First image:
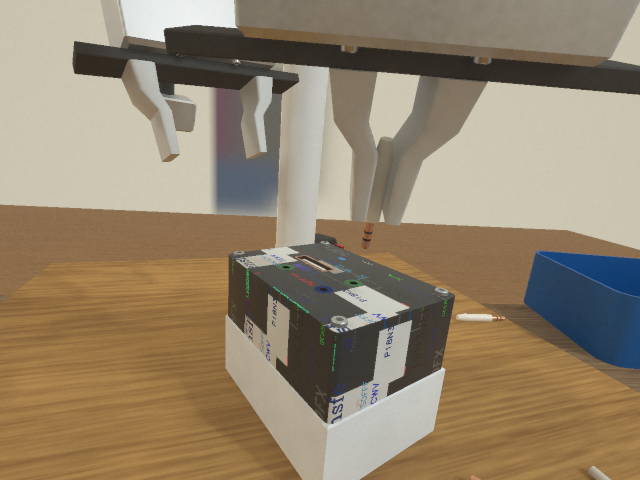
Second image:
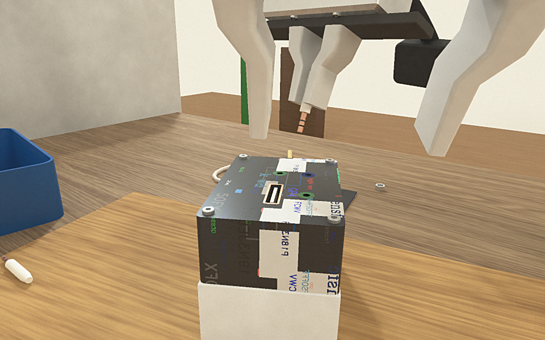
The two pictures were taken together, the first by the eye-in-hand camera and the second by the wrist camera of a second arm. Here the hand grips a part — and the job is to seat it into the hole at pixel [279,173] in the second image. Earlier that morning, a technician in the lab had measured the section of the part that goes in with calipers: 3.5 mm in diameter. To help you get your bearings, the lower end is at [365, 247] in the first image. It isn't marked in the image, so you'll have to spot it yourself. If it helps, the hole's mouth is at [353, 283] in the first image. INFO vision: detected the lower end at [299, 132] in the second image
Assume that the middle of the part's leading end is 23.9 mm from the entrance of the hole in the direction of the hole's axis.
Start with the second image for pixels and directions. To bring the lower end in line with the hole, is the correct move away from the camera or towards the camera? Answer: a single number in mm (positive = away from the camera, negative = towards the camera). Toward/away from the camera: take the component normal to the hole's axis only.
-15.3
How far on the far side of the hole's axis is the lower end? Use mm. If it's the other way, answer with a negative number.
15.3
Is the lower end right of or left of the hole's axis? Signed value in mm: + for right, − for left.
12.2
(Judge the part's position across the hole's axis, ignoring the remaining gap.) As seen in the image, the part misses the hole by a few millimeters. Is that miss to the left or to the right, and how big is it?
To the right, 12.2 mm
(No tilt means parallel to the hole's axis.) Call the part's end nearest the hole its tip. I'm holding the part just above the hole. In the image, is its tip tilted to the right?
No
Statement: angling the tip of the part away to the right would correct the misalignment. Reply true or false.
true
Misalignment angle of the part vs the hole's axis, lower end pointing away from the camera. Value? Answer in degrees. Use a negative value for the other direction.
-16
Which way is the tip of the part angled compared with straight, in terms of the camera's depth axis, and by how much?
Toward the camera, 16°
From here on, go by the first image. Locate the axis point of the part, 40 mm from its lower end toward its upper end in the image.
[383, 155]
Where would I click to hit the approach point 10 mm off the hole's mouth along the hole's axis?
[355, 263]
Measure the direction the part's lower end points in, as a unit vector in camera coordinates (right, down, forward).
[-0.07, 0.81, 0.58]
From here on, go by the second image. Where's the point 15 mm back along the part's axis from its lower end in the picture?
[305, 110]
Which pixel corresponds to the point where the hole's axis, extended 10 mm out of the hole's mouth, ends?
[280, 158]
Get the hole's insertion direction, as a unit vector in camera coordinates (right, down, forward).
[-0.01, 0.94, 0.34]
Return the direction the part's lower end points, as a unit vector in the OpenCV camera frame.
[-0.24, 0.97, 0.07]
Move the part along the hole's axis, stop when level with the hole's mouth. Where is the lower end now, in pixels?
[298, 166]
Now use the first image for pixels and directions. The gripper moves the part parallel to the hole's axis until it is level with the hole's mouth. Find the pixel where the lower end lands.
[359, 299]
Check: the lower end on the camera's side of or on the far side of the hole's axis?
camera's side
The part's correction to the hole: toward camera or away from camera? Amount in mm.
Away from camera, 19.3 mm.
